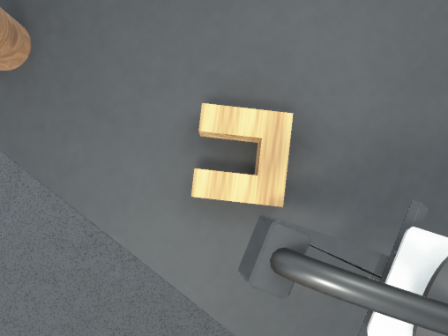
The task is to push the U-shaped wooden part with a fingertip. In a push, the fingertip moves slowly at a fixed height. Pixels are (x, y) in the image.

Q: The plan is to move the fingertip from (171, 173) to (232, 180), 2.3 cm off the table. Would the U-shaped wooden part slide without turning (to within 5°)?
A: No
